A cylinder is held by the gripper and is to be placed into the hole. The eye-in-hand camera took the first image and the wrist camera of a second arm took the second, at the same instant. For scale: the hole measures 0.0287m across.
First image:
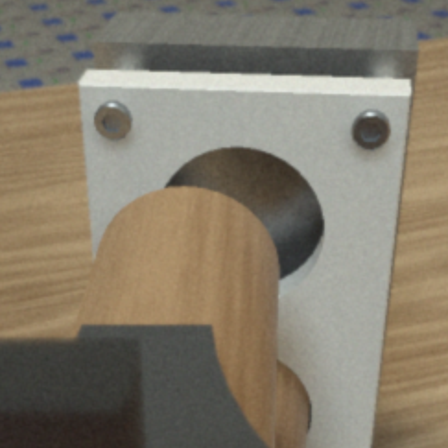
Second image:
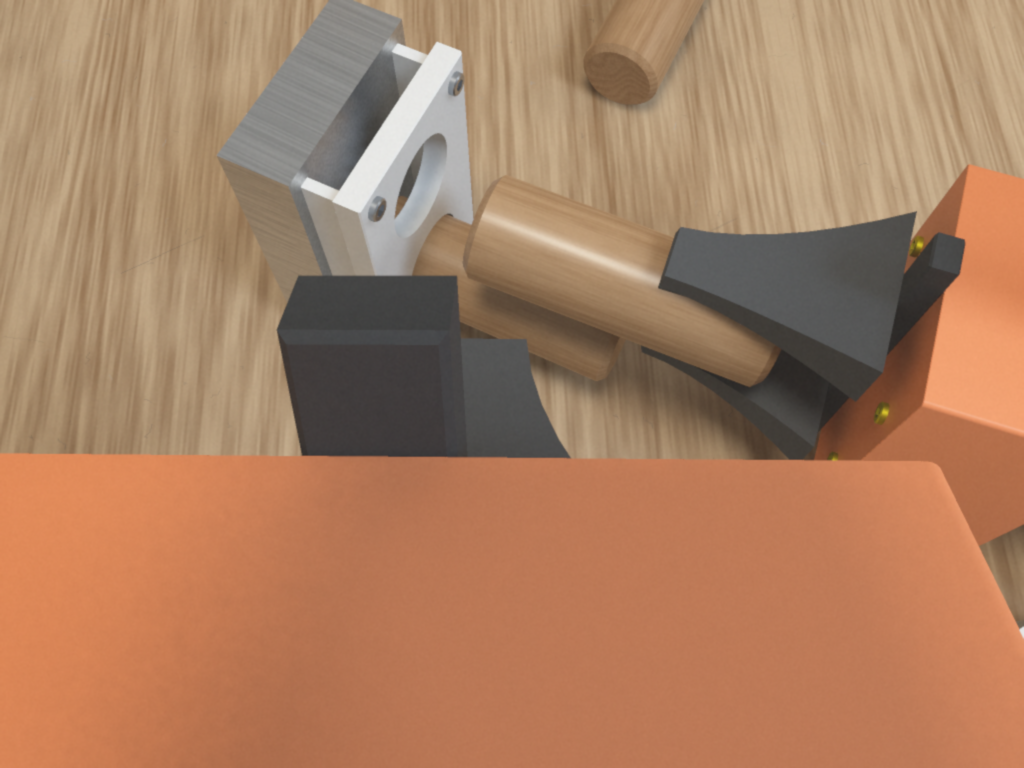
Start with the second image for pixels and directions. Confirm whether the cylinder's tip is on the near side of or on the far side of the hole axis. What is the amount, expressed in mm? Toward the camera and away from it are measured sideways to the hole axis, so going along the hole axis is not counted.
5.5 mm to the near side
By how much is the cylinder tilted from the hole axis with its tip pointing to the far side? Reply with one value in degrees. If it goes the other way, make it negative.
-5
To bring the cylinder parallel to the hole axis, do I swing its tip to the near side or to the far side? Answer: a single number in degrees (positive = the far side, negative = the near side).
5
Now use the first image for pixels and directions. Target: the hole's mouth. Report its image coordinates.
x=238, y=230
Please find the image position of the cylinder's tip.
x=188, y=264
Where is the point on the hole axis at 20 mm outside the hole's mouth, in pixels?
x=224, y=286
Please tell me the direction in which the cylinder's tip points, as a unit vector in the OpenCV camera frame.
[0.08, -0.65, 0.75]
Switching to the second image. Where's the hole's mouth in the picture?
x=421, y=186
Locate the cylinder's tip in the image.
x=480, y=224
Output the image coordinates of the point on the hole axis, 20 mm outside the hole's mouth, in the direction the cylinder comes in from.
x=490, y=215
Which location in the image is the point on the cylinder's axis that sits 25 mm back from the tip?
x=573, y=259
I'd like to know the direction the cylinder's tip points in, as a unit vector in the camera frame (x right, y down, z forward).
[-0.93, -0.37, 0.09]
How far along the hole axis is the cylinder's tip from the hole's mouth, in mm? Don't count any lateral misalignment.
20.0 mm
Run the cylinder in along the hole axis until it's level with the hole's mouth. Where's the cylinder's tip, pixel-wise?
x=410, y=195
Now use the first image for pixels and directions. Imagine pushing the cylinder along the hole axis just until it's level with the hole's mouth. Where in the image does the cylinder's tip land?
x=206, y=210
